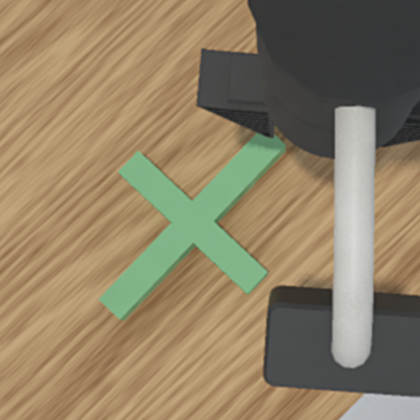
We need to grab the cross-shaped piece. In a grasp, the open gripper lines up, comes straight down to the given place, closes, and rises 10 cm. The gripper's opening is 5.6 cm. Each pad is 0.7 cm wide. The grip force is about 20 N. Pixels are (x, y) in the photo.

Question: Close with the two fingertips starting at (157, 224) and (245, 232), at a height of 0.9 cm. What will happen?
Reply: It's held firmly, and lifts cleanly.
